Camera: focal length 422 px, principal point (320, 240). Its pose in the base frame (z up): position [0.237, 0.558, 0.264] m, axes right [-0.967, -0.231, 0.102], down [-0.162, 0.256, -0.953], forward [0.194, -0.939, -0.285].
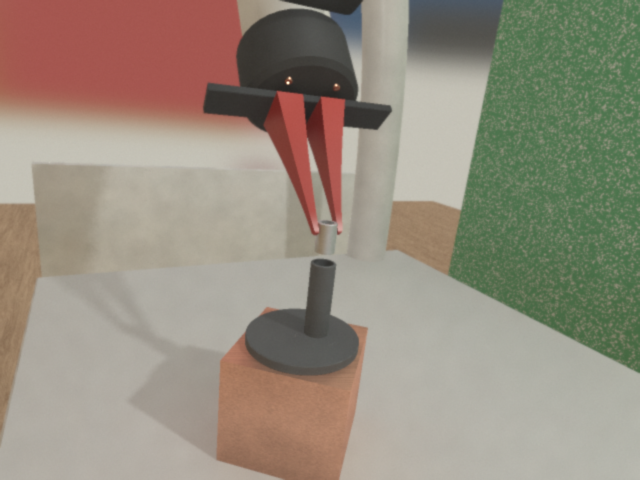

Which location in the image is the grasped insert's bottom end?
(324, 251)
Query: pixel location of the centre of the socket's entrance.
(323, 262)
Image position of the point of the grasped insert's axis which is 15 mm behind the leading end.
(326, 228)
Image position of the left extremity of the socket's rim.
(313, 261)
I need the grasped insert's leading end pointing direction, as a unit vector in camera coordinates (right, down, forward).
[-0.10, 0.95, 0.28]
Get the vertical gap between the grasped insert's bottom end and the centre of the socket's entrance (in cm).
0.78 cm
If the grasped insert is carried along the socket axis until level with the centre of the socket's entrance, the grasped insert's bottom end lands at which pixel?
(323, 263)
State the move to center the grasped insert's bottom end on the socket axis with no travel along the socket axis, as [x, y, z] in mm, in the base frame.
[-0.1, -0.9, 0.0]
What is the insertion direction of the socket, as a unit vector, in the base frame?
[0.00, 0.00, -1.00]
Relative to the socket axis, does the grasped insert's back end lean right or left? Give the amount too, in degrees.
0 degrees
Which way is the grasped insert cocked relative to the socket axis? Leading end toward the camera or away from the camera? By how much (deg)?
0 degrees
